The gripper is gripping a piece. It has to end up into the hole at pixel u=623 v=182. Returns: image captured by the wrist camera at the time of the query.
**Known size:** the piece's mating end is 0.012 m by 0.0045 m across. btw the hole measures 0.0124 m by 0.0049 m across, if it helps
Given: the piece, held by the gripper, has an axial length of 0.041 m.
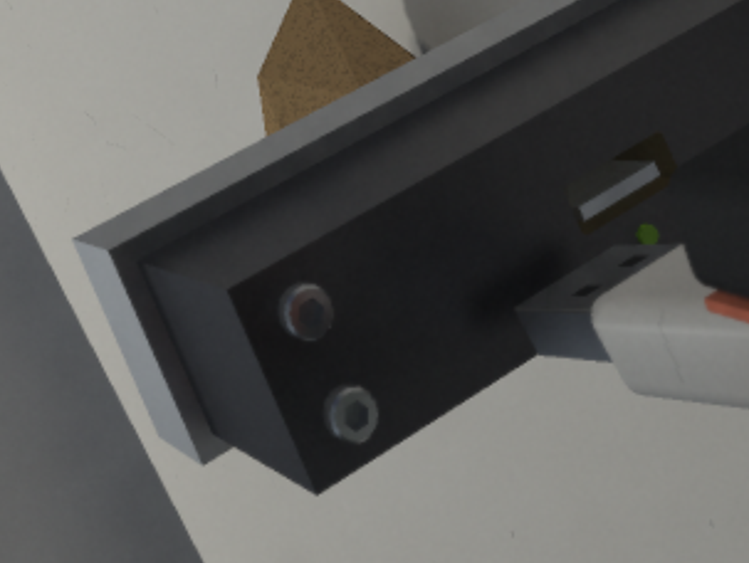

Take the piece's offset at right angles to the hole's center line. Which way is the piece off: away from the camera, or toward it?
toward
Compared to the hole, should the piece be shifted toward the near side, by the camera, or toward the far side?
Toward the far side, 7.4 mm.
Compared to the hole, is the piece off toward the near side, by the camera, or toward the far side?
Toward the near side, 7.4 mm.
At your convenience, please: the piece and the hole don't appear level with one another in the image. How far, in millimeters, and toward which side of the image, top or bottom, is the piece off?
Toward the bottom, 10.8 mm
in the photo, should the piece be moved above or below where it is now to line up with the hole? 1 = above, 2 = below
1
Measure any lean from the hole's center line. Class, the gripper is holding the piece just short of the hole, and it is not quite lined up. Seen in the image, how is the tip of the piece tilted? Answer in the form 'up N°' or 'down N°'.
down 7°
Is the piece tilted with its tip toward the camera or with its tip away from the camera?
It's tilted 4° with its tip away from the camera.
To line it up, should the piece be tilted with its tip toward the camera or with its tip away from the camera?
Tilt it 4° with its tip toward the camera.
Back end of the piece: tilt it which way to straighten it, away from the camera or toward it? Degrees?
Away from the camera, 4°
